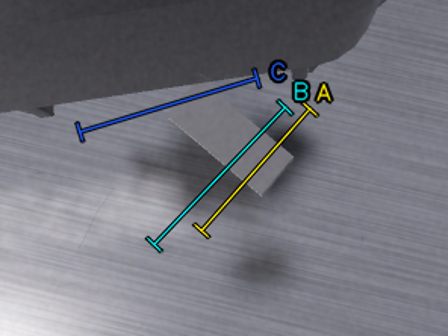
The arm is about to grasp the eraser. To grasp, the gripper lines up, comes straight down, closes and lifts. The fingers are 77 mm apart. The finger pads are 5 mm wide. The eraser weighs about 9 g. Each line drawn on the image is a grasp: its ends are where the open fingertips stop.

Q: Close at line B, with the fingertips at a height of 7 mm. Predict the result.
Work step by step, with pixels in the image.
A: Open fingertips: (154, 244) and (285, 107)
Way in: clear.
The fingers overlap it by 4 mm from their tips.
Width at the pads: 20 mm
Once gripped, the pads press on it about 10° from head-on.
Weight: about 9 g
Center of mass: (230, 138), 8 mm horizontally from the middle of where it's gripped
The pads can hold that.
Answer: It's held firmly, and lifts cleanly.
